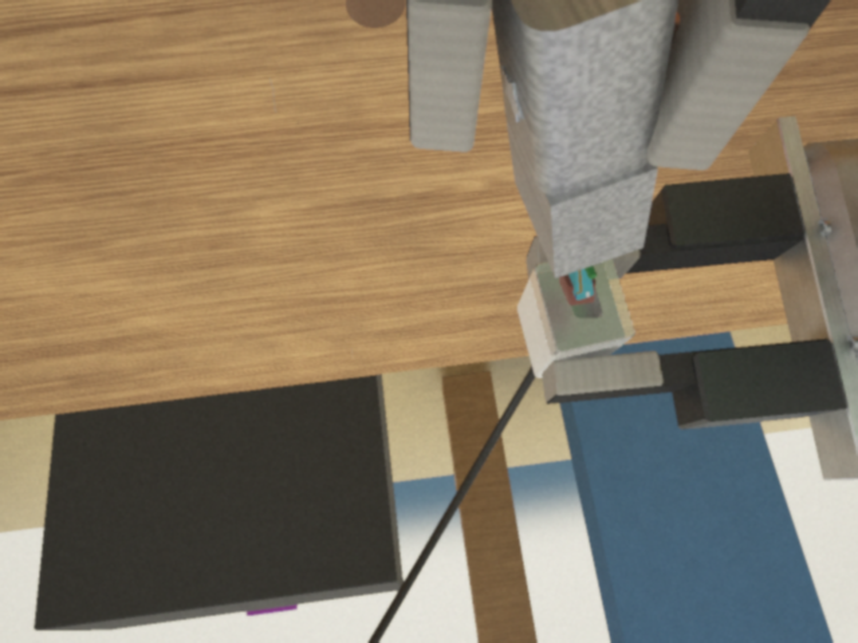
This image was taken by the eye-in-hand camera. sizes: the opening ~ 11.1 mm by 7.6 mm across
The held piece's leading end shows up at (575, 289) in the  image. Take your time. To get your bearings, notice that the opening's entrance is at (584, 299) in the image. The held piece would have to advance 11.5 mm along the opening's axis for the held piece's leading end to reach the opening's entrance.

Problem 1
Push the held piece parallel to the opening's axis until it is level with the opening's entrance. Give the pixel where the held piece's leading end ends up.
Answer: (567, 301)

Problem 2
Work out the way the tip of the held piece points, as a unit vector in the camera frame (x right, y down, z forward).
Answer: [0.19, 0.38, 0.91]

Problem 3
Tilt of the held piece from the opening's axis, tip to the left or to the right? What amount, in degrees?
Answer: 10° right

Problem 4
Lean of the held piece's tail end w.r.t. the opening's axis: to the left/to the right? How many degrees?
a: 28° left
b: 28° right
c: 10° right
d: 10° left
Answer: d

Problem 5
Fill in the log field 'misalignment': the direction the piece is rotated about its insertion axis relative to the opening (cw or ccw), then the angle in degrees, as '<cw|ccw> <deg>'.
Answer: ccw 4

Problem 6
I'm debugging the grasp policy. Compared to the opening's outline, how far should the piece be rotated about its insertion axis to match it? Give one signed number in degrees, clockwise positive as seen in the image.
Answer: 4°

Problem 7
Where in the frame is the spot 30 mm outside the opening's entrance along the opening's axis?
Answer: (612, 262)

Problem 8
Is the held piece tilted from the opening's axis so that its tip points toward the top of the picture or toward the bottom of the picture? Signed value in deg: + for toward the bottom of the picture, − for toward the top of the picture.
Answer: 9

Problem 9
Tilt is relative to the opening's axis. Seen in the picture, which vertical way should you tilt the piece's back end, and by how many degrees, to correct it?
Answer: Down, 9°
